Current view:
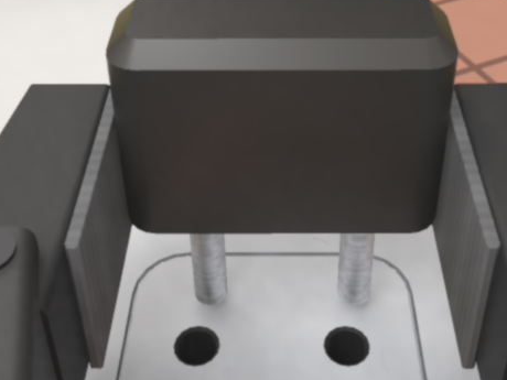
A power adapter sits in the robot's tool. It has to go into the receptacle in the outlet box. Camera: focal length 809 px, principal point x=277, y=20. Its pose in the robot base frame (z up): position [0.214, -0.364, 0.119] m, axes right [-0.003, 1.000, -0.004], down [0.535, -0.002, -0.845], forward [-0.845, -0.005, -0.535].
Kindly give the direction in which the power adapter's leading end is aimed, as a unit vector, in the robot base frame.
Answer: [0.00, 0.00, -1.00]
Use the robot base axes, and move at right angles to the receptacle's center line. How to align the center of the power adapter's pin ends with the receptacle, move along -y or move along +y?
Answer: -y
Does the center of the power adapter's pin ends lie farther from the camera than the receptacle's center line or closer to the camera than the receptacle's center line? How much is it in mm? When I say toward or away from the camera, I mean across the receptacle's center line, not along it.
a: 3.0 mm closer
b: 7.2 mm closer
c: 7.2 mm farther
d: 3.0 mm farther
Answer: c
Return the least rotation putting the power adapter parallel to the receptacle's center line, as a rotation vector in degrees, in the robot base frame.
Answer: [0, 0, 0]
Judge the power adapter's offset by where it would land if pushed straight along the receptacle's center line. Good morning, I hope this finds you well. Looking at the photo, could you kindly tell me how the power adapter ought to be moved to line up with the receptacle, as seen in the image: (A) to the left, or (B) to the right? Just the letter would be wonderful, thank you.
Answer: A
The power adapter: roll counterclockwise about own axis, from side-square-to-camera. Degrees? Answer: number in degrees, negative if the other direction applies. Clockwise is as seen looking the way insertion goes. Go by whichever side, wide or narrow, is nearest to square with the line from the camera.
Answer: 0
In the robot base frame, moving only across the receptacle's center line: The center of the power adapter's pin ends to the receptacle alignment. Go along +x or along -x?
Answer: +x
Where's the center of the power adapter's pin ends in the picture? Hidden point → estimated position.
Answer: x=282, y=293
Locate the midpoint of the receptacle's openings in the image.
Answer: x=271, y=345
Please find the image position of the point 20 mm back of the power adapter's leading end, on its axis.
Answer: x=282, y=183
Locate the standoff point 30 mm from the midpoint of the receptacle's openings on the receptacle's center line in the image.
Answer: x=269, y=169
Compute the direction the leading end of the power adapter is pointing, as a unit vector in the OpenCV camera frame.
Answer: [0.00, 0.84, 0.53]
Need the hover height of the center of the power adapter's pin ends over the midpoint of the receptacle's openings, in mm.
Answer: 1.0
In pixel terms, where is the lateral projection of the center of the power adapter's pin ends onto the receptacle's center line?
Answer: x=271, y=340
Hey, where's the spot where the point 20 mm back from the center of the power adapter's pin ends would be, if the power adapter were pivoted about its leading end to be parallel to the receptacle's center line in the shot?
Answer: x=282, y=183
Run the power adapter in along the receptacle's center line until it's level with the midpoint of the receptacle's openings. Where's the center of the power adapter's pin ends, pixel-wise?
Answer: x=282, y=298
